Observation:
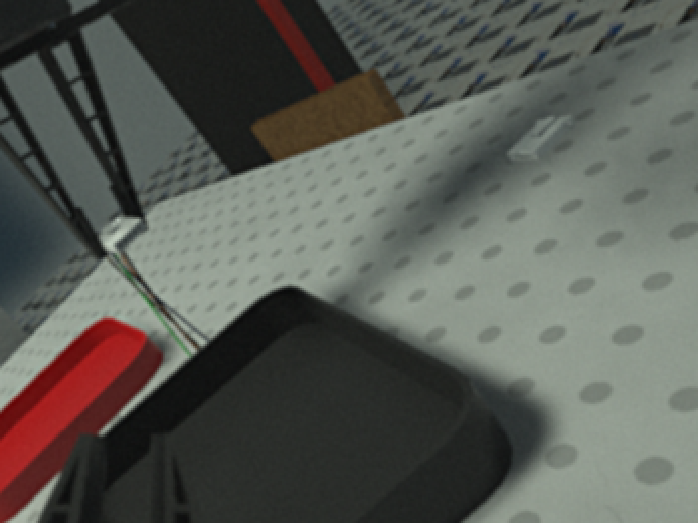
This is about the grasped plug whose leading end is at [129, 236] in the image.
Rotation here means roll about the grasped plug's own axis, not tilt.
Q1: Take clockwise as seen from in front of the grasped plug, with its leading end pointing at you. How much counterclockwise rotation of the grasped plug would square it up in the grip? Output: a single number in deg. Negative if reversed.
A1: -11
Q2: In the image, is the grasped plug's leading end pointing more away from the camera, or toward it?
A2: toward
